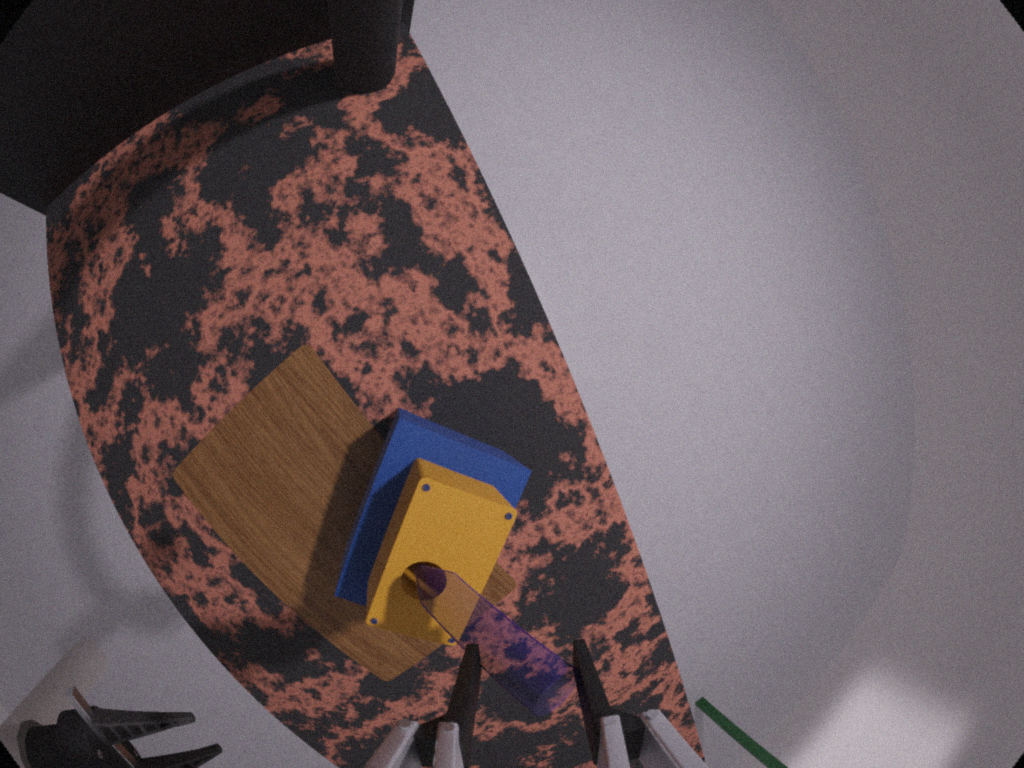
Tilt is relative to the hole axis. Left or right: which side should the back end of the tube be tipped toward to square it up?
Left
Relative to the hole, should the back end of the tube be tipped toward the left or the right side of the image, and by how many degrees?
Toward the left side, 23 degrees
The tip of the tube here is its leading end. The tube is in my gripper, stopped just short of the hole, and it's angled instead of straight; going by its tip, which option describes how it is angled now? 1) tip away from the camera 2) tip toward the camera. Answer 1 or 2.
2
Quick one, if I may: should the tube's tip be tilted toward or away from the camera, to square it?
Away
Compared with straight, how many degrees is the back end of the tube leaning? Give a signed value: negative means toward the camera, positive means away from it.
+9°
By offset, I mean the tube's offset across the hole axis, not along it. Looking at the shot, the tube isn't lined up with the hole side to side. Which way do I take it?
Right
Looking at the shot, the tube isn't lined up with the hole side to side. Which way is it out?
Left
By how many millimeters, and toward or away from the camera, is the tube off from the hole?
10.8 mm toward the camera.
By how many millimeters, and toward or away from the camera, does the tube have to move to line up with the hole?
10.8 mm away from the camera.
